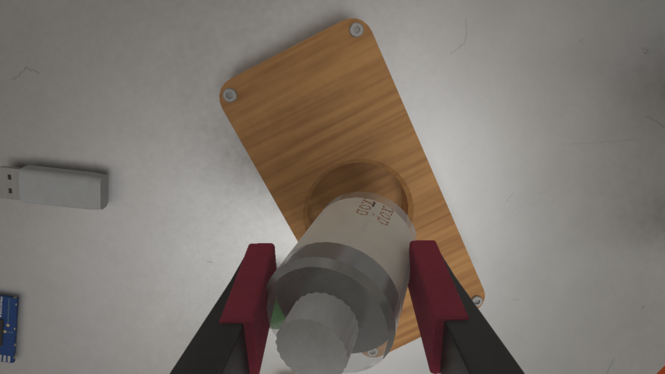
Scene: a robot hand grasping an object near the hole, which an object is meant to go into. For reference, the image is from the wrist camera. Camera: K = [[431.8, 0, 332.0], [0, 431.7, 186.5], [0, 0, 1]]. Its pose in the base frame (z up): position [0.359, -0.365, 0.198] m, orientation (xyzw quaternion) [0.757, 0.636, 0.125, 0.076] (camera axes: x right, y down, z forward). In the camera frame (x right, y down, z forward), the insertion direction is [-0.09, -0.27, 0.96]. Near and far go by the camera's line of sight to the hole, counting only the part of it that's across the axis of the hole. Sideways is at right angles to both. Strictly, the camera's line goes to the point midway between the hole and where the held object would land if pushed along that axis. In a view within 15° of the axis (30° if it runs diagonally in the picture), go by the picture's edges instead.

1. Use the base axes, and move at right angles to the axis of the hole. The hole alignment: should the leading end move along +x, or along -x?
-x
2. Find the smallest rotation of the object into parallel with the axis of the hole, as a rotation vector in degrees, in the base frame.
[-23, -2, 0]
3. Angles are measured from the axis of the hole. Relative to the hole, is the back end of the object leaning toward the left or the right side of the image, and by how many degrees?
Toward the left side, 23 degrees
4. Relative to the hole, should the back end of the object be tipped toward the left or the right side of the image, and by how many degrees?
Toward the right side, 23 degrees
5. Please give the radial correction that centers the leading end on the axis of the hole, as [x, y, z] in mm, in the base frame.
[-3.5, 0.3, 0.0]
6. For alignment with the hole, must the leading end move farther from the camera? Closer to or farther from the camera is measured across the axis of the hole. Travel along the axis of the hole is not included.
No
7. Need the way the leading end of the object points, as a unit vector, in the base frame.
[-0.04, 0.39, -0.92]
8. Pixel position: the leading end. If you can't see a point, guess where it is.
(366, 237)
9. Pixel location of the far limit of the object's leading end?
(382, 275)
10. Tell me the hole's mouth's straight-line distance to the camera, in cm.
19.2 cm
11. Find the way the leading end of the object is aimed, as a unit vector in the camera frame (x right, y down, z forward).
[0.29, -0.36, 0.89]
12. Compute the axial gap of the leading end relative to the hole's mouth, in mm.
19
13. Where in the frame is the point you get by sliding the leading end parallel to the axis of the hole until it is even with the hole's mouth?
(359, 220)
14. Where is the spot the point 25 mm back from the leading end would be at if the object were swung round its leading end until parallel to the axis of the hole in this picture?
(378, 264)
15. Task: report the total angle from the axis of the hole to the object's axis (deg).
23
